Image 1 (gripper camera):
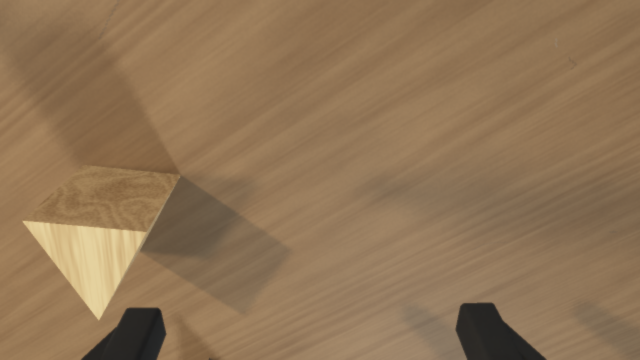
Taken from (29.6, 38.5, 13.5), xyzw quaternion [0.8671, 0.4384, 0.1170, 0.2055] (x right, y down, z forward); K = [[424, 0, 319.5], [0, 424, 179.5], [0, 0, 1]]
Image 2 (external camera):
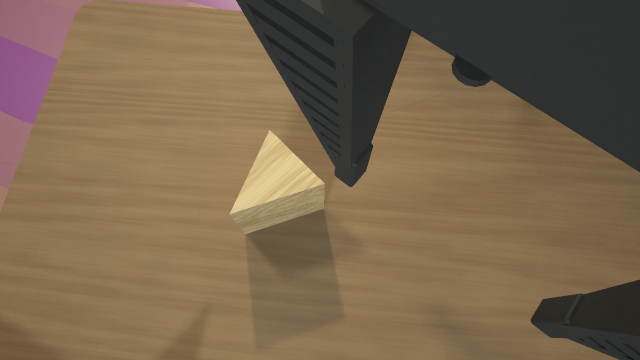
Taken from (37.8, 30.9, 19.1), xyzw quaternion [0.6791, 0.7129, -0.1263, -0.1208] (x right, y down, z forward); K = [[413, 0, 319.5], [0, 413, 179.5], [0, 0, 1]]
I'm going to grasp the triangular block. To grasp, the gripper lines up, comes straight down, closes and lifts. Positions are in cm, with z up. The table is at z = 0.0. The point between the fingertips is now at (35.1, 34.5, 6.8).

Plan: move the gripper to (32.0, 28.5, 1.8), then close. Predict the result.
It's held firmly, and lifts cleanly.

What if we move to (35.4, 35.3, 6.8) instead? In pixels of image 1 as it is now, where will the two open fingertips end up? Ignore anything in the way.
(201, 312) and (496, 308)

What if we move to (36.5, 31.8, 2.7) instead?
(173, 288) and (365, 285)

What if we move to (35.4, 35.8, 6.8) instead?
(219, 302) and (518, 298)

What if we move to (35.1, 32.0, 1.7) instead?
(158, 238) and (346, 236)

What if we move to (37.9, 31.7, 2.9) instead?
(201, 319) and (387, 316)

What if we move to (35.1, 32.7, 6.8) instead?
(107, 356) and (387, 351)
